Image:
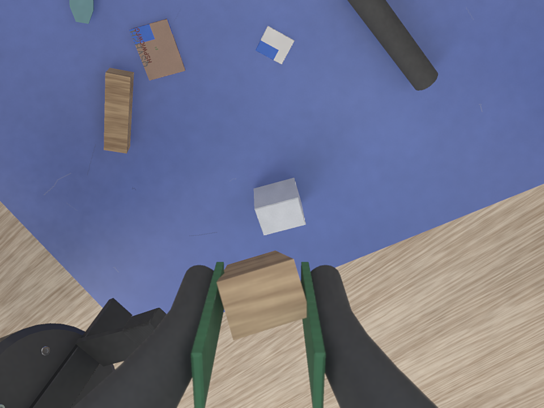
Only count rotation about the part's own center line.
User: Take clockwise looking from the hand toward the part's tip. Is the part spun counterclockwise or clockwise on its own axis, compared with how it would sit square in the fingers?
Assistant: Counterclockwise
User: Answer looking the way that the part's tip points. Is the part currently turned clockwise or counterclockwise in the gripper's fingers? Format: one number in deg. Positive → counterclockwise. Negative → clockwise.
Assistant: 16
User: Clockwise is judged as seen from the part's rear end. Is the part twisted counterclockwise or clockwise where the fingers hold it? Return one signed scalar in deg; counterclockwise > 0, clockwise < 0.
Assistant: 16
